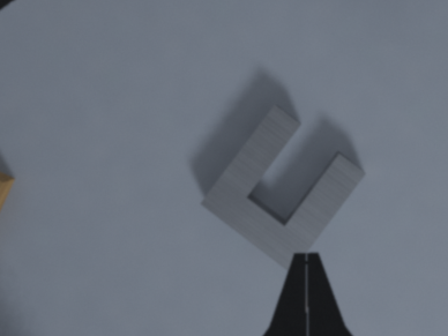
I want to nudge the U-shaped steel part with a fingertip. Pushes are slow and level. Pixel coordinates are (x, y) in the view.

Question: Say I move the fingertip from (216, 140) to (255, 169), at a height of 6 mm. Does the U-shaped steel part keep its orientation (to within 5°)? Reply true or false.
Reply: true
